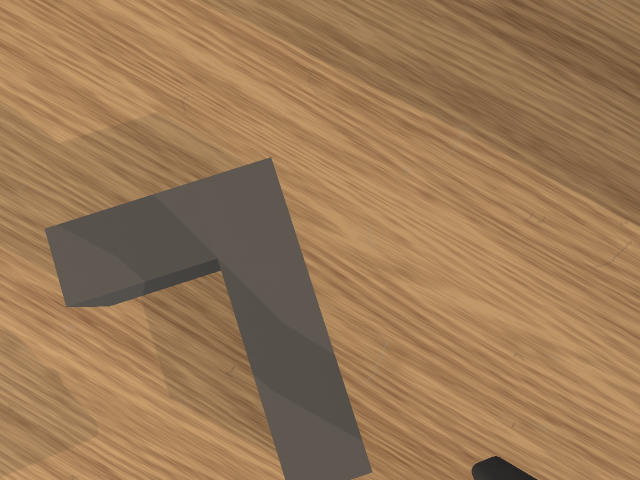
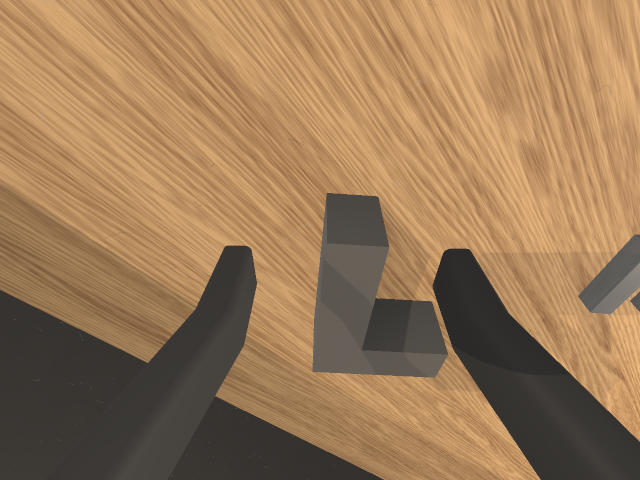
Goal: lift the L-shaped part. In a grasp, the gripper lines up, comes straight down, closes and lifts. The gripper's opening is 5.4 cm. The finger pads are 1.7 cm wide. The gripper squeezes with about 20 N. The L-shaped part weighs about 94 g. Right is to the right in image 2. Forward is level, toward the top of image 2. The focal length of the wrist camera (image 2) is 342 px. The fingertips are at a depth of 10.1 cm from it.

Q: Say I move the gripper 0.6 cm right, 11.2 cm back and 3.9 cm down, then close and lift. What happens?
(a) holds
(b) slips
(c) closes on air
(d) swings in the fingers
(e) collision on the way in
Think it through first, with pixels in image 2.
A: Open fingertips: [298, 356] and [389, 358]
Their height above the table: 1.8 cm
Way in: clear.
Between the pads: nothing. They close 0.1 cm to the side of it.
Answer: c

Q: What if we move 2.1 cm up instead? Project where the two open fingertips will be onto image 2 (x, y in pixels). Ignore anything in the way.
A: [241, 326] and [458, 329]

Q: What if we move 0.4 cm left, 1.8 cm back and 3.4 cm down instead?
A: [264, 240] and [397, 242]
